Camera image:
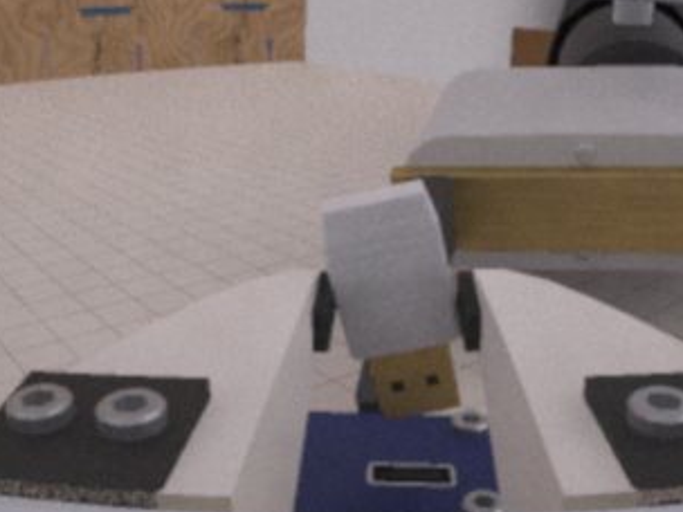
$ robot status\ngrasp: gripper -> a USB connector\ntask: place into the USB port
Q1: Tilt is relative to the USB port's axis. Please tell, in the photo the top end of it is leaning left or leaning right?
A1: left

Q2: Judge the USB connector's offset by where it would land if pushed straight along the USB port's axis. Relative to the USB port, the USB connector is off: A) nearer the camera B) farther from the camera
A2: B

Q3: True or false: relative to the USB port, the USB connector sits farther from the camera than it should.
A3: True

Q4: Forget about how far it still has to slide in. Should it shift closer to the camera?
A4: Yes

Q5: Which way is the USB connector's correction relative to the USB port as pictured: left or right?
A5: Left

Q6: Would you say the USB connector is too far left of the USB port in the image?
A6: No
